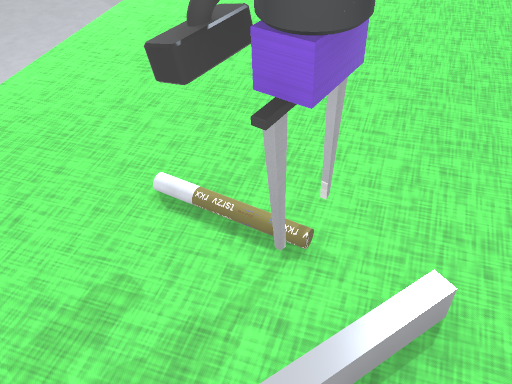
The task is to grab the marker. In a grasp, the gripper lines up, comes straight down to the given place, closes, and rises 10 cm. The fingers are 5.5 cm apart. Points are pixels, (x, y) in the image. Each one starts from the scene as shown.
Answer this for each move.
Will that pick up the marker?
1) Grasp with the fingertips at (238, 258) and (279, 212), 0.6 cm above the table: Yes.
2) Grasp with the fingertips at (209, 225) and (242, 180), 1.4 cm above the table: No.
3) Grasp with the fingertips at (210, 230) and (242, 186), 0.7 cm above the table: Yes.
